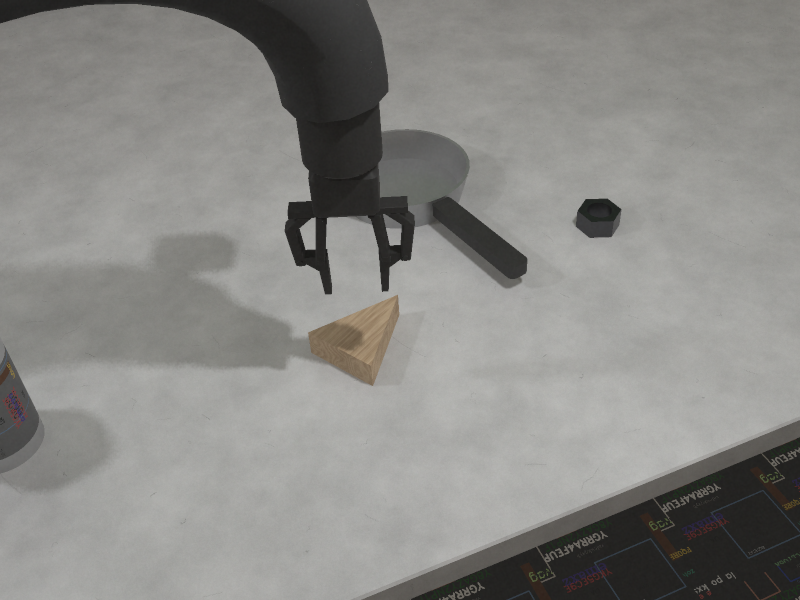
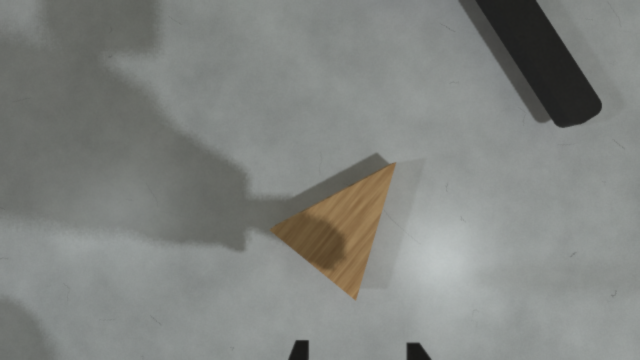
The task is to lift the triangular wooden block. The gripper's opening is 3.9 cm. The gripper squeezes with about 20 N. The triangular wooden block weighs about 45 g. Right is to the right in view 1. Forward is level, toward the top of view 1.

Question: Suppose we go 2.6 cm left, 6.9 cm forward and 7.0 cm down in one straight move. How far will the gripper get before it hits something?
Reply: All the way
